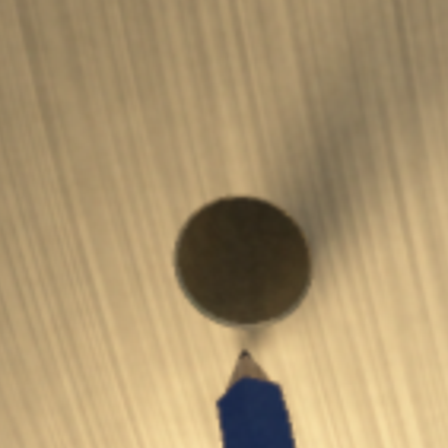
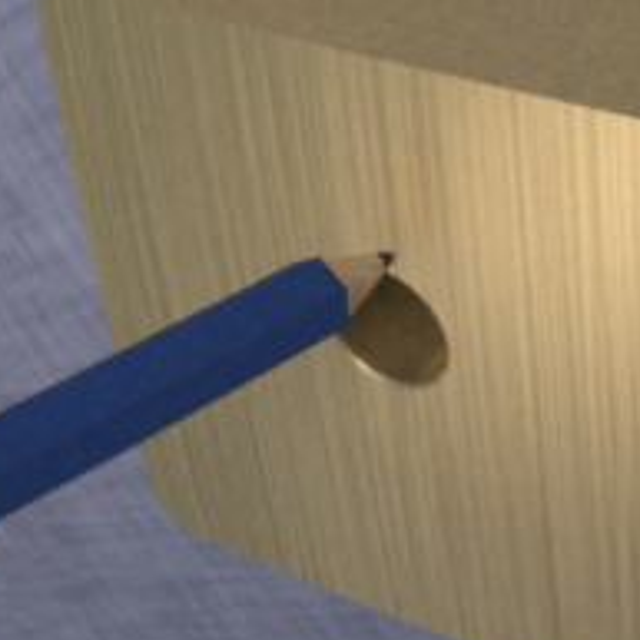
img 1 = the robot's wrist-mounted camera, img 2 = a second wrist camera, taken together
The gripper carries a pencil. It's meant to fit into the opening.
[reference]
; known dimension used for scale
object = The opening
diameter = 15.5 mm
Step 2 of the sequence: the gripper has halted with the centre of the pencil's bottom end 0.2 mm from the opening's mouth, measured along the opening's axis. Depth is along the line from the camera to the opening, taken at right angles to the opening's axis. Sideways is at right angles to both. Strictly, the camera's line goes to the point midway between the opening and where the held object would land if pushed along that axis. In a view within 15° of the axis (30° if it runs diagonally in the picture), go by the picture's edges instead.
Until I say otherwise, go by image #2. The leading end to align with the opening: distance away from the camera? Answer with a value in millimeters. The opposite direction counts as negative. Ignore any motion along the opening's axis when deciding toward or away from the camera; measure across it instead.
9.9

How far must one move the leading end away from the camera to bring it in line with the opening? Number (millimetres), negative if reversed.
9.9

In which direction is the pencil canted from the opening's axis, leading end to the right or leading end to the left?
Right

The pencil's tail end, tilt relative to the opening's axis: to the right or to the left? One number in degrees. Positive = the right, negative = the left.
-12
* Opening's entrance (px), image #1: (243, 263)
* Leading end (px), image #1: (244, 353)
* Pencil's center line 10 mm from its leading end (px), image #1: (252, 403)
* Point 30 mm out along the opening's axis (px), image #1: (214, 397)
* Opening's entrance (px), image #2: (384, 328)
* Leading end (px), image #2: (392, 255)
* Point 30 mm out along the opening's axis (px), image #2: (218, 497)
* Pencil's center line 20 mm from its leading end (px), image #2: (253, 330)
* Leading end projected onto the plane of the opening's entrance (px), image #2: (393, 254)
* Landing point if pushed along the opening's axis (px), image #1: (244, 352)
